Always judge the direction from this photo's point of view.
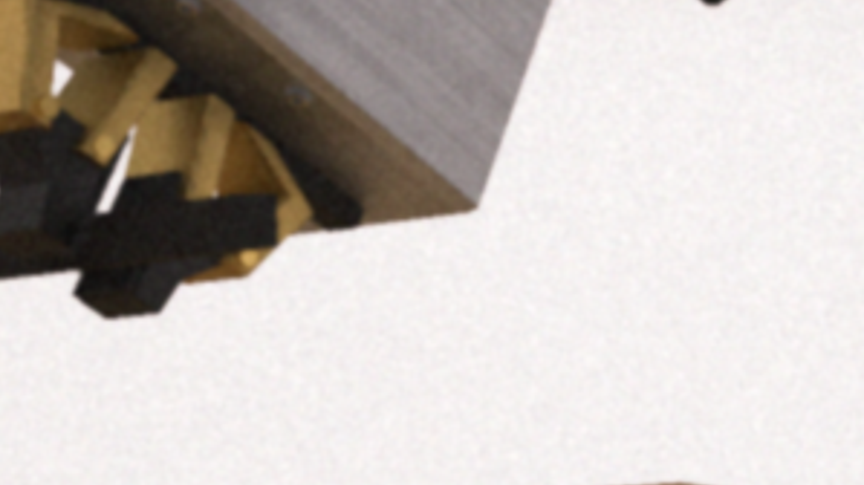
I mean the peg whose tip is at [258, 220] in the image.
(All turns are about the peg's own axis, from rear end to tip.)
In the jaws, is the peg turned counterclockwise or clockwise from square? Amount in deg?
Counterclockwise, 30.0°

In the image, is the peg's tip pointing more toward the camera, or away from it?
Toward

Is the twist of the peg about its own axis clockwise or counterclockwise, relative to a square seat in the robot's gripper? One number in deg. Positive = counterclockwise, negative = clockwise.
30.0
